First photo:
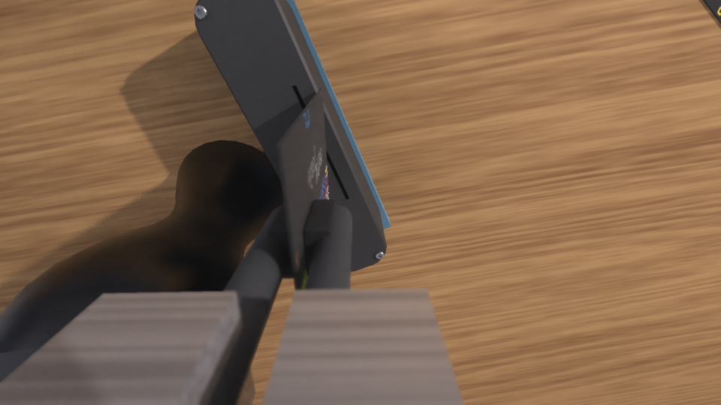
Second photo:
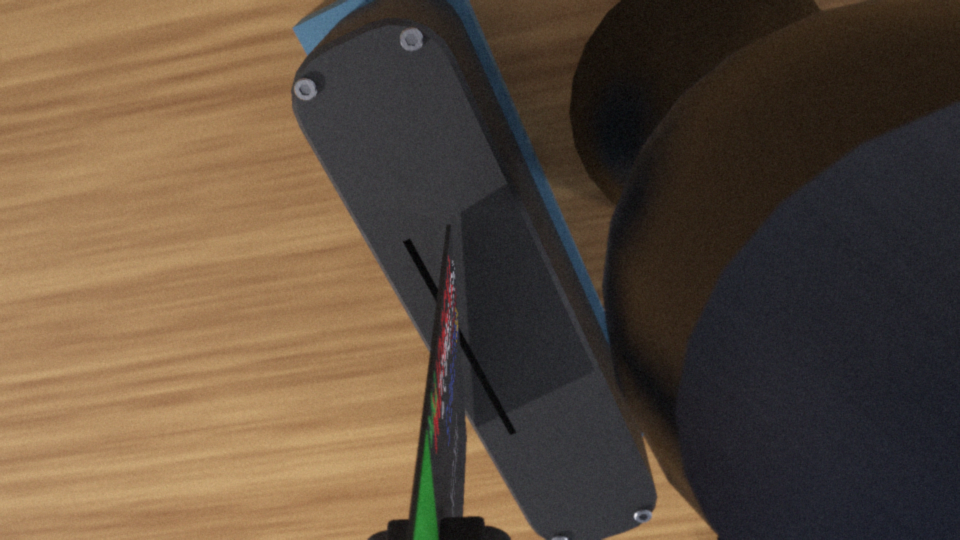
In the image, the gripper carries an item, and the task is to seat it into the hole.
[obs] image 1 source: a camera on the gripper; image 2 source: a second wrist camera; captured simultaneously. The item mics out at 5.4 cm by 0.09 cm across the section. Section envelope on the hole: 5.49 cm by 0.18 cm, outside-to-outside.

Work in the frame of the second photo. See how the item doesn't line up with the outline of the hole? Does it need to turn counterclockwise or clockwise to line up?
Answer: counterclockwise
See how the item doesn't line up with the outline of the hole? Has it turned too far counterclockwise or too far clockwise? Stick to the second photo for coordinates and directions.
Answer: clockwise
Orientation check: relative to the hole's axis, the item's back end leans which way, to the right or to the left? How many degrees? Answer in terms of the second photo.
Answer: 0.0°
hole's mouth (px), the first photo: [322, 147]
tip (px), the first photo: [325, 153]
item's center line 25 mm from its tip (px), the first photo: [320, 173]
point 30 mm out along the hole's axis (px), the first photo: [316, 170]
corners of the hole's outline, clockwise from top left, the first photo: [292, 88], [296, 86], [348, 197], [345, 198]
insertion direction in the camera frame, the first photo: [-0.03, -0.43, 0.90]
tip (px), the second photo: [457, 338]
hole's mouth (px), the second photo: [463, 343]
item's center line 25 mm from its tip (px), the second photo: [451, 410]
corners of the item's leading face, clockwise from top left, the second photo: [447, 230], [451, 230], [466, 432], [462, 432]
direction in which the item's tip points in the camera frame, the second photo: [0.02, -0.47, 0.88]
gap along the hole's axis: 1.7 mm
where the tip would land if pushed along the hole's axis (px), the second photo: [457, 334]
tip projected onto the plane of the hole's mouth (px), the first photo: [325, 152]
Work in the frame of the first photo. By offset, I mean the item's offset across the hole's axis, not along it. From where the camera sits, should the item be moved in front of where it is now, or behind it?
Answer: in front
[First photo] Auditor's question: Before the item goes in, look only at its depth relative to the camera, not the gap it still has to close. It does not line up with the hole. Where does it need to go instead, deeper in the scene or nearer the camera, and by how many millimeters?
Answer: Nearer the camera, 2.0 mm
